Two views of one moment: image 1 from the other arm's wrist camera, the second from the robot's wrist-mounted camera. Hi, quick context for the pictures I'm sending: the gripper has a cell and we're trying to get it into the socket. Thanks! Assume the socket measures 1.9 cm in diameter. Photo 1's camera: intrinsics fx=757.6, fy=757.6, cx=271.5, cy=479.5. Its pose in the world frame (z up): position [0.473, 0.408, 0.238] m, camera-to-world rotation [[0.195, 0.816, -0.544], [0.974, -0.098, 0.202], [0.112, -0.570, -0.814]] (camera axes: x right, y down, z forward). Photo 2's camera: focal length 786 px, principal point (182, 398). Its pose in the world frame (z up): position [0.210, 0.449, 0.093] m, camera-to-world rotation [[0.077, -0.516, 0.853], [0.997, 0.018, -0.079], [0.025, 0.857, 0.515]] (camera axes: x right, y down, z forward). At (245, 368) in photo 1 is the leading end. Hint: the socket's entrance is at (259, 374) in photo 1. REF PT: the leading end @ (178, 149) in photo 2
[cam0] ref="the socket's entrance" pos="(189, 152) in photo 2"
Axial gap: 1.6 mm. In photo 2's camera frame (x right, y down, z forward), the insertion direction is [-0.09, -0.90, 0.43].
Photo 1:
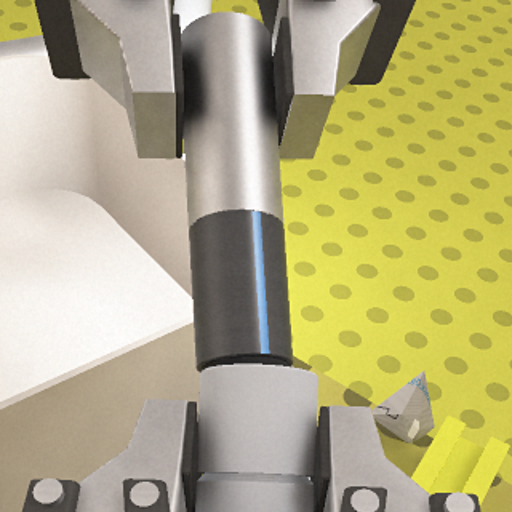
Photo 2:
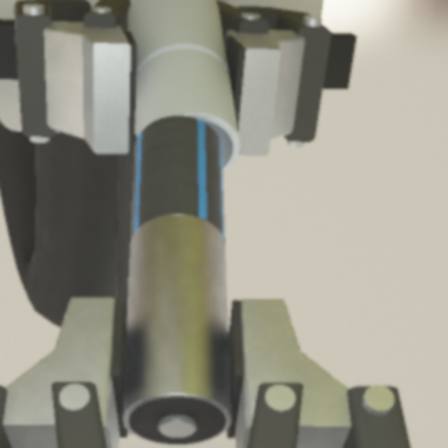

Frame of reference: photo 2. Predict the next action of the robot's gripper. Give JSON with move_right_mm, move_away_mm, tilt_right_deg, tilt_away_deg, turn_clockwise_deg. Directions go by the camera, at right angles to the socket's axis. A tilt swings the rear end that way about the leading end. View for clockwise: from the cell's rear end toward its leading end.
{"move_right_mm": 2.2, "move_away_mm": 3.1, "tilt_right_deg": 5, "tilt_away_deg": 5, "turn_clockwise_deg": 0}
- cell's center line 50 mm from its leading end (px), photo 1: (229, 115)
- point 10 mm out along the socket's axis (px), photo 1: (261, 320)
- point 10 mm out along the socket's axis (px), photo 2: (193, 189)
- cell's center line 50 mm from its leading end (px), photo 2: (177, 348)
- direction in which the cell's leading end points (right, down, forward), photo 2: [0.00, -0.87, 0.50]
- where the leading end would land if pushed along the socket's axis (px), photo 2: (177, 143)
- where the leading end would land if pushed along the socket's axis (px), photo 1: (244, 376)
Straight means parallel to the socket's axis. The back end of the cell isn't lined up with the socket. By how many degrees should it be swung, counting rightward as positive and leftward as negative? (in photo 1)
+5°
